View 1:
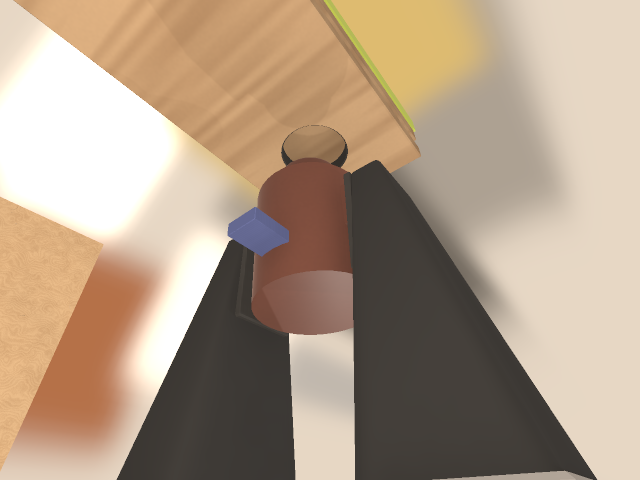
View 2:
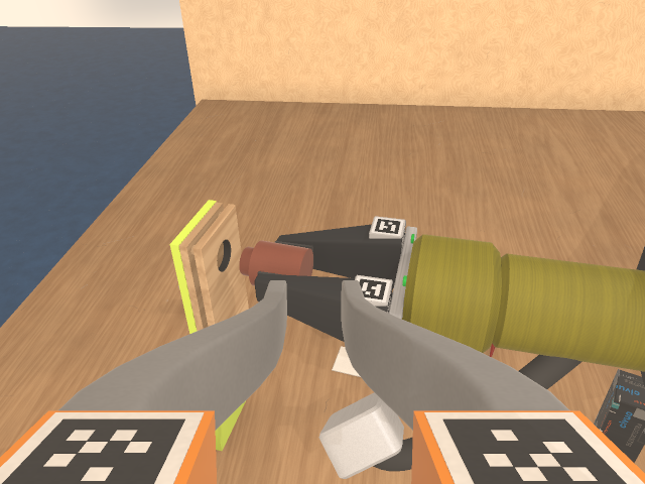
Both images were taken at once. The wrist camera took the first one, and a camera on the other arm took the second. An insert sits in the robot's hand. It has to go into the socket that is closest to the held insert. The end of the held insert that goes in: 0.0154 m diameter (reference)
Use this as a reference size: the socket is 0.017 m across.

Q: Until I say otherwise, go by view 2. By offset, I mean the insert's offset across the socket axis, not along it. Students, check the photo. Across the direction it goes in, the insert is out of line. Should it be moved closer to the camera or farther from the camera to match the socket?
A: Closer
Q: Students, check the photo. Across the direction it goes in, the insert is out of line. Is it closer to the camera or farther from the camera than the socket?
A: Farther
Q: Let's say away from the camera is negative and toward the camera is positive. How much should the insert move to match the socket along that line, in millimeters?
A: +1.7 mm
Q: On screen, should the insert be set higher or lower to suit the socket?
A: higher
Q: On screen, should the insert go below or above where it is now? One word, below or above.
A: above
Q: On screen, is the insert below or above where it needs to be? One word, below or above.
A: below
